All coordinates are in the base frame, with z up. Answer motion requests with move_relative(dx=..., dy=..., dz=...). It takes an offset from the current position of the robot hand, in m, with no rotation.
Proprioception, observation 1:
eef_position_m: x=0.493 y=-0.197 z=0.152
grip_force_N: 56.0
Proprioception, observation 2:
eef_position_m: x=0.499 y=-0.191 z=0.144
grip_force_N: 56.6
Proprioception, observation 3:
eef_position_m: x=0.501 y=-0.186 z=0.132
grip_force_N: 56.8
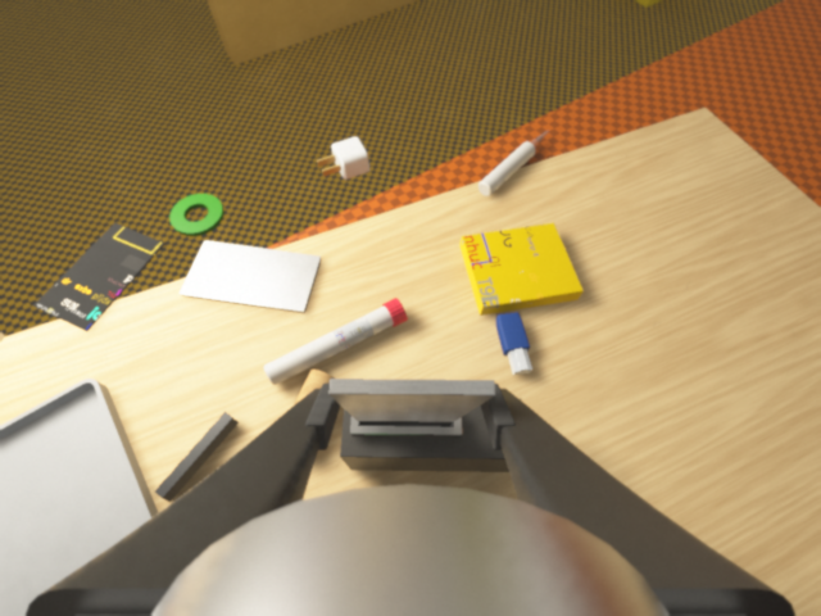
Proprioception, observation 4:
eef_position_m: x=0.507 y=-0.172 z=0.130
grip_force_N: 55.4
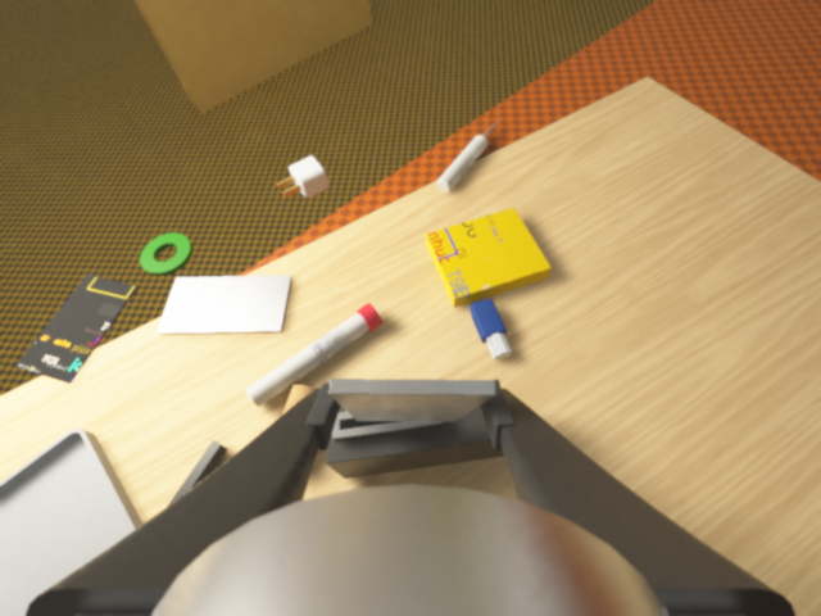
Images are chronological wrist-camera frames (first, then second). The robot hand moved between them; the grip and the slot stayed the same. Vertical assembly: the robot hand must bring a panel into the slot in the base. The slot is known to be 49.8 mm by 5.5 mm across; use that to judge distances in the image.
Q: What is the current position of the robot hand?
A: x=0.507 y=-0.172 z=0.130
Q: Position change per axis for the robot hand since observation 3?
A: x=0.006 y=0.014 z=-0.002
